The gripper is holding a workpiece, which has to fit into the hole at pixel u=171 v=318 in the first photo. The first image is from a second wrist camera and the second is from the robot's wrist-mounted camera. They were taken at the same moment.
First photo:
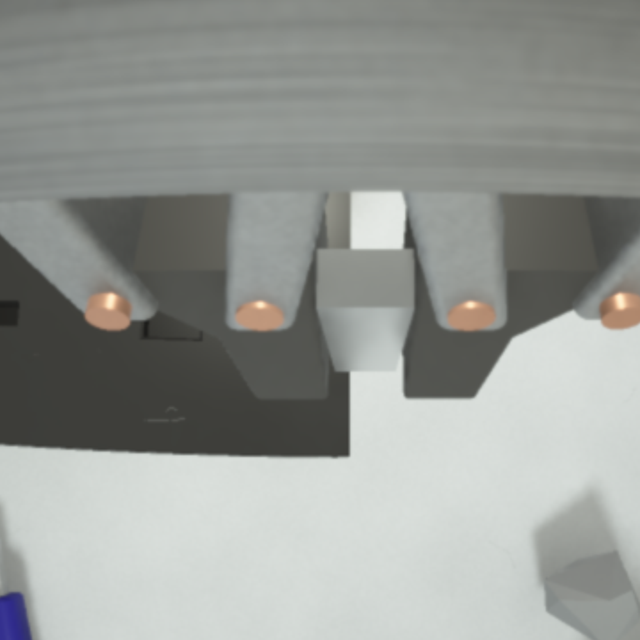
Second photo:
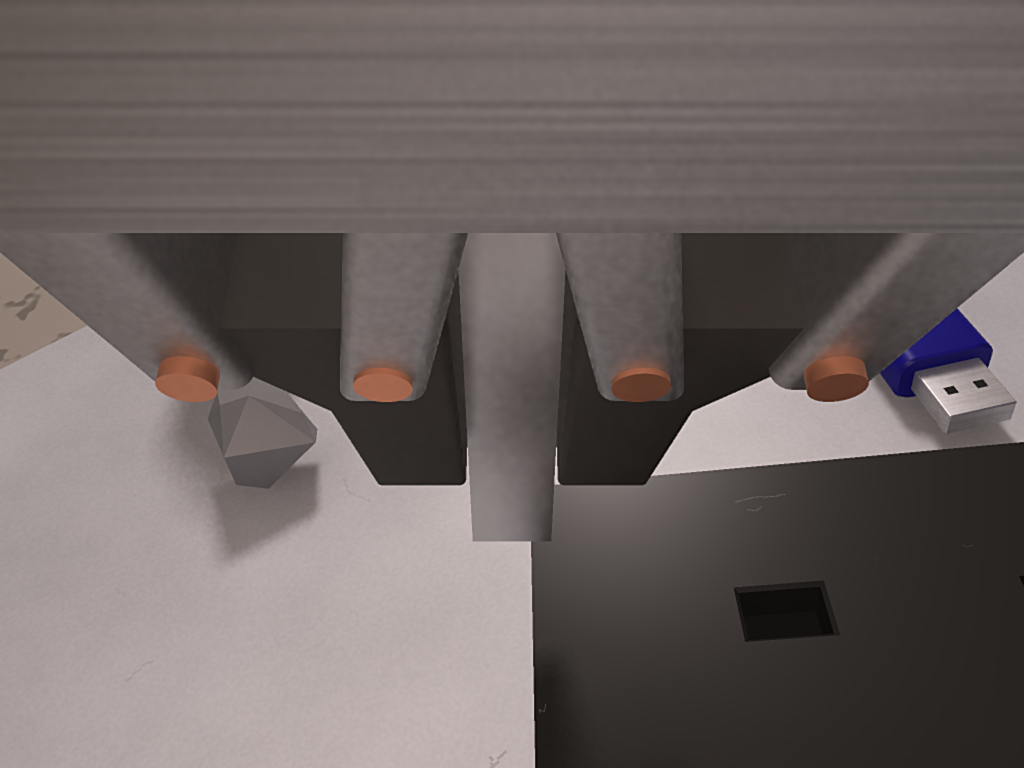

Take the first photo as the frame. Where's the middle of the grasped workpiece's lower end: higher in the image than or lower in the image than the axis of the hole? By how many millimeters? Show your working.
Tip at (365, 352), hole at (171, 318)
Gap along the axis ≈ 13.5 mm
Pushed straight in, it lands at (354, 364)
Its miss has a component of 40.9 px down in the image
Scale that way ≈ 5.54 px/mm
Offset = 40.9 / 5.54 = 7.4 mm
Answer: 7.4 mm lower

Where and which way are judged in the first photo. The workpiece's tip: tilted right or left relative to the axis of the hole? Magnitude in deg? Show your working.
Tip at (365, 352)
30 mm back along its center line: (365, 311)
If it were straight, that would be at (400, 314)
The difference has a component of 34.8 px left
At about 8.2 px/mm, that's 34.8 / 8.2 = 4.2 mm
Its rear end leans asin(4.2 / 30) = 8° that way, so its tip points right
Answer: 8 degrees right

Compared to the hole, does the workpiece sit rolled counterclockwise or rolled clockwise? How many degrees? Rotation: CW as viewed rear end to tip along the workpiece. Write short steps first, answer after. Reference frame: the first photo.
Across its tip, its midline runs from (335, 352) to (395, 352)
Matched to the hole, that would run from (335, 352) to (395, 352)
So it's rolled about 0°
Answer: 0 degrees

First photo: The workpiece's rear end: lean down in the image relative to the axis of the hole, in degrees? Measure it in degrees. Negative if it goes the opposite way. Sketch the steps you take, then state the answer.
Tip at (365, 352)
30 mm back along its center line: (365, 311)
If it were straight, that would be at (400, 314)
The difference has a component of 2.3 px up in the image
At about 8.13 px/mm, that's 2.3 / 8.13 = 0.3 mm
Its rear end leans asin(0.3 / 30) = 1° that way, so its tip points down in the image
Answer: -1
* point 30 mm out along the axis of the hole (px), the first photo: (146, 275)
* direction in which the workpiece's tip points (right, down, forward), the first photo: [0.00, 0.21, 0.98]
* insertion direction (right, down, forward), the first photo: [-0.14, 0.20, 0.97]
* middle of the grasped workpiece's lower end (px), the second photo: (511, 521)
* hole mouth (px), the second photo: (785, 610)
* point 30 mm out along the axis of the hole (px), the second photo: (806, 453)
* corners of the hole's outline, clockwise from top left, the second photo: (738, 590), (820, 584), (834, 631), (748, 637)
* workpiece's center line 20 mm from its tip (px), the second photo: (511, 410)
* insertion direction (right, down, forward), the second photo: [0.14, 0.72, 0.68]
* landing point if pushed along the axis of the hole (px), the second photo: (526, 581)
